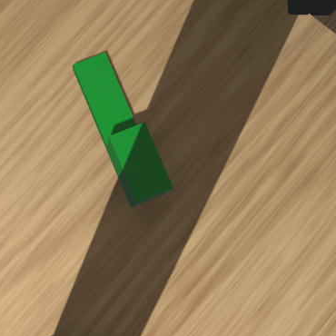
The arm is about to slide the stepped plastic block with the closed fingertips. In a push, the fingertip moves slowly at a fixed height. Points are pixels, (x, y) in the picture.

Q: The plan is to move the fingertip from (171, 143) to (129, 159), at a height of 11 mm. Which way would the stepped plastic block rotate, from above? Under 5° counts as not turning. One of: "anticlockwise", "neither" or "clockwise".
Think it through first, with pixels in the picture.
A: In the picture, it goes mostly left.
The center of mass is at (128, 148).
The push's line passes below the center of mass.
Pushing left, below the center of mass, turns it clockwise.
Answer: clockwise
